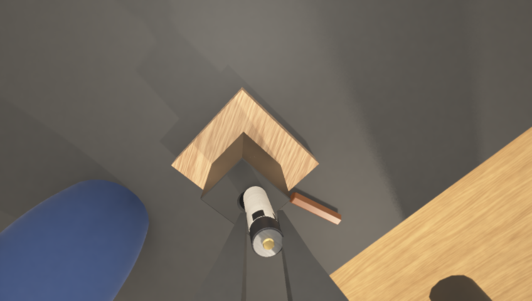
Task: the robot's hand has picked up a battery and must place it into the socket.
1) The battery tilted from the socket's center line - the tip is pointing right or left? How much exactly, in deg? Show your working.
Tip at [254, 197]
50 mm back along its center line: [268, 243]
If it were straight, that would be at [258, 257]
The difference has a component of 10.6 px right
At about 2.34 px/mm, that's 10.6 / 2.34 = 4.5 mm
Its rear end leans asin(4.5 / 50) = 5° that way, so its tip points left
Answer: 5° left
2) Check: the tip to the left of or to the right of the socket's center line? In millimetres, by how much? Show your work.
Tip at [254, 197], socket at [251, 202]
Gap along the axis ≈ 1.2 mm
Pushed straight in, it lands at [254, 196]
Its miss has a component of 4.0 px right
Scale that way ≈ 1.62 px/mm
Offset = 4.0 / 1.62 = 2.5 mm
Answer: 2.5 mm right
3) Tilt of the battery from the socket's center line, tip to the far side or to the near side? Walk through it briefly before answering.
If it were straight, the battery would be seen about 31° from end-on
It's seen about 24° from end-on
Its rear end leans 31 - 24 = 7° to the near side, so its tip points to the far side
Answer: Far side
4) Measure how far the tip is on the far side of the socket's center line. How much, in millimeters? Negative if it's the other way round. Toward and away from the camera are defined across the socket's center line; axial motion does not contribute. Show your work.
Tip at [254, 197], socket at [251, 202]
Gap along the axis ≈ 1.2 mm
Pushed straight in, it lands at [254, 196]
Its miss has a component of 6.0 px to the near side
Scale that way ≈ 1.4 px/mm
Offset = 6.0 / 1.4 = 4.3 mm
Answer: -4.3
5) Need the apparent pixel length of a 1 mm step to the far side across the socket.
1.4
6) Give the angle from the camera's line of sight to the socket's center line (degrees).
32
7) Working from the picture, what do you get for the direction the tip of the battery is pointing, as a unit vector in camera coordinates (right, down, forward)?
[-0.15, -0.22, 0.96]
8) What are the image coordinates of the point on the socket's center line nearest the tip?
[251, 203]
